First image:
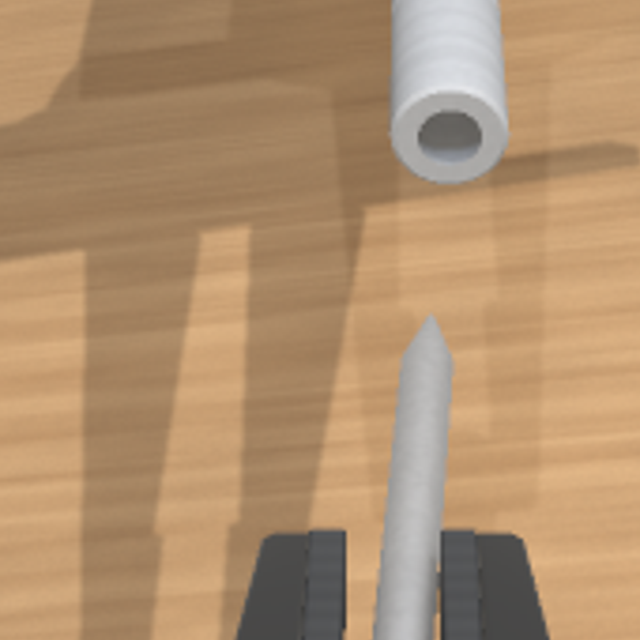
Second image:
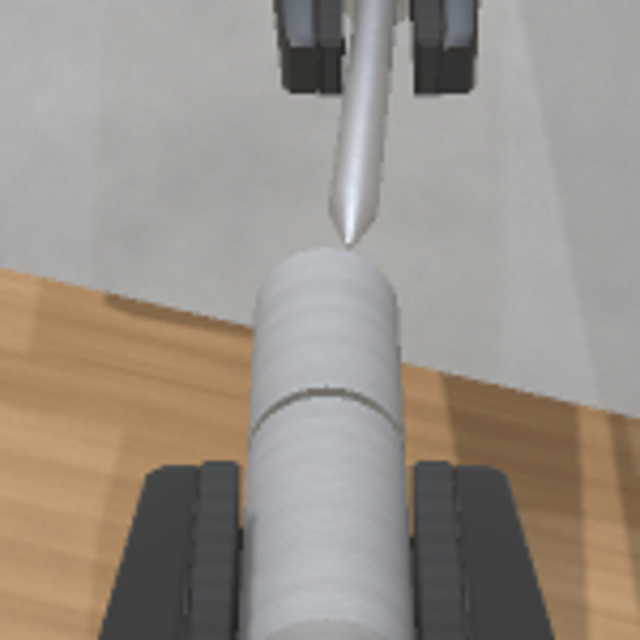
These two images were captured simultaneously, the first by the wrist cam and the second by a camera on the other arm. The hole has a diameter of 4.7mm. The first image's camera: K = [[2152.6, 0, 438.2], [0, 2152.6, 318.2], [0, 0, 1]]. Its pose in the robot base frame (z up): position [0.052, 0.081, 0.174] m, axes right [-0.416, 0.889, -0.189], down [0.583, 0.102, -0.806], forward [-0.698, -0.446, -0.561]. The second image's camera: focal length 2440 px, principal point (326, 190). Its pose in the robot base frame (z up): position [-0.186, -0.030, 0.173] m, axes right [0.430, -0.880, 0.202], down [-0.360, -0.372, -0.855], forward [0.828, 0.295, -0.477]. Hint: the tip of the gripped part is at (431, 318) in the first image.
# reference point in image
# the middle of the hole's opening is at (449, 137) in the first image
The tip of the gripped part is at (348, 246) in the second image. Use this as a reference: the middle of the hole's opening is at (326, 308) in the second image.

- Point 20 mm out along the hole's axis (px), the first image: (455, 302)
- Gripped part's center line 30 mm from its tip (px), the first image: (404, 623)
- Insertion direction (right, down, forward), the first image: [-0.02, -0.61, 0.80]
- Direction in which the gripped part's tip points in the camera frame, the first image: [0.05, -0.58, 0.81]
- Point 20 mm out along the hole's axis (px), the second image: (326, 164)
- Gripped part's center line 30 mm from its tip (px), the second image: (370, 57)
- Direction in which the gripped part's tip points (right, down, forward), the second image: [-0.06, 0.47, -0.88]
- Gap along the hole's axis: 16 mm
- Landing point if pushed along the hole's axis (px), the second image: (351, 368)
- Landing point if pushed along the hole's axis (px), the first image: (428, 186)
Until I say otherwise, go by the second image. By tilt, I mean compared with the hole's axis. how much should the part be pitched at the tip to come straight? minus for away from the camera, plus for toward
+2°
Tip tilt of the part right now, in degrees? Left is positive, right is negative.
+4°
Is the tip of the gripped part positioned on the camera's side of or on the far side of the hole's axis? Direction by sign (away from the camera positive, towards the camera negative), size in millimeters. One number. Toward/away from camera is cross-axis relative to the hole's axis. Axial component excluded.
4
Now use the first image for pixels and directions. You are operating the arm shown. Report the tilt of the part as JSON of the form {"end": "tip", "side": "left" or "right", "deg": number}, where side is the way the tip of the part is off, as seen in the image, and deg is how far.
{"end": "tip", "side": "right", "deg": 4}
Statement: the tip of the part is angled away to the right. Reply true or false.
true
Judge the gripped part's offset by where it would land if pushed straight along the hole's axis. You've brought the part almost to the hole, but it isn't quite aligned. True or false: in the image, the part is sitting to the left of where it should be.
True
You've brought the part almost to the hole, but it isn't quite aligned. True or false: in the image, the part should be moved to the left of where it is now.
False
